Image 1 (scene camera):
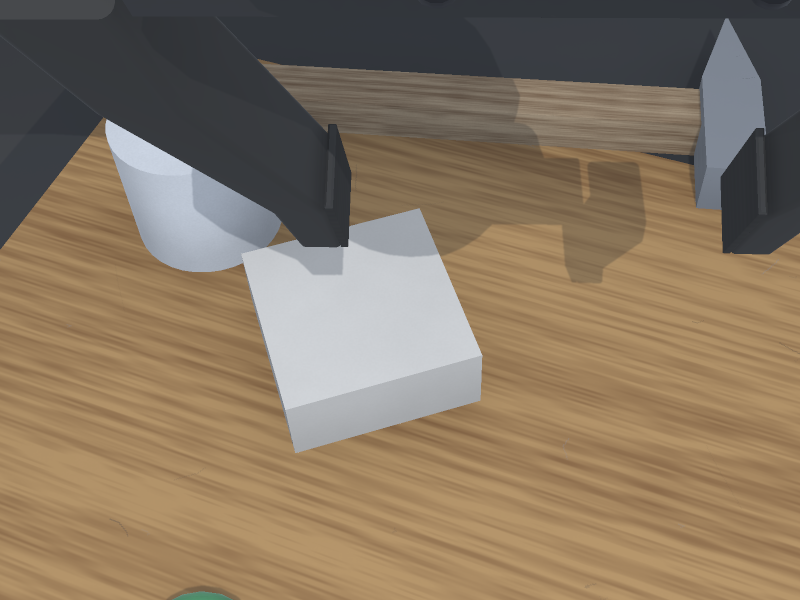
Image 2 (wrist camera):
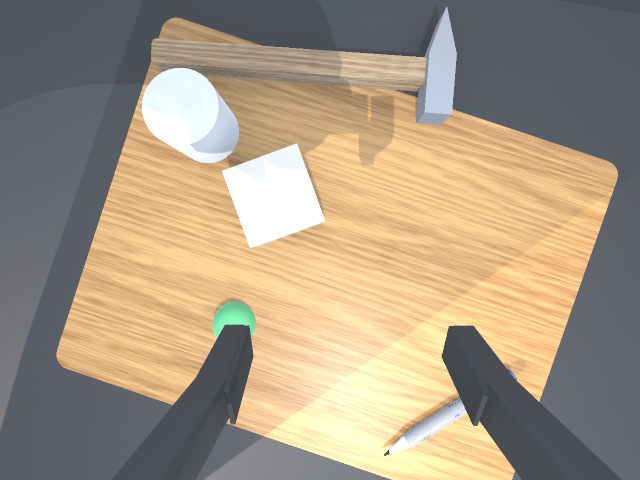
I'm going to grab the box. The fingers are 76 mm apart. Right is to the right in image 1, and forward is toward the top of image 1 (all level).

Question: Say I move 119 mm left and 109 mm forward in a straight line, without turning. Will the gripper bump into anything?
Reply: No.
